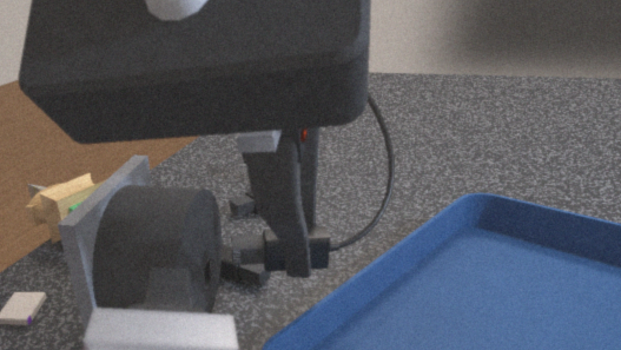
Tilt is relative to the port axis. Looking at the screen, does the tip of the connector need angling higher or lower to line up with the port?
Higher
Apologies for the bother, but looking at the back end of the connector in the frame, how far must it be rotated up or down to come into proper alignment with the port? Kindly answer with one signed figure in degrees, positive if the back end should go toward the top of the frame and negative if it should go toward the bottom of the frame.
-9°
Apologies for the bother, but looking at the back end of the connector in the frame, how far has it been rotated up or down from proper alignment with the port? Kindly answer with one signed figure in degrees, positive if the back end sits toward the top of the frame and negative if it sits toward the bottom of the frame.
+9°
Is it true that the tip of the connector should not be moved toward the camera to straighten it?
Yes
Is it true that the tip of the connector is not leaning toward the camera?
No
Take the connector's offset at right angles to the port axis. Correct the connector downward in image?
Yes
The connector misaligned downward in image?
No
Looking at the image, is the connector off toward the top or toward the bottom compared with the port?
It's off toward the top of the image.
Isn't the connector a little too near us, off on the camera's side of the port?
Yes
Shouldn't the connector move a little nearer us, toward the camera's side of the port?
No
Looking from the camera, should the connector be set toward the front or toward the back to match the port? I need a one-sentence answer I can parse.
It should be set toward the back.
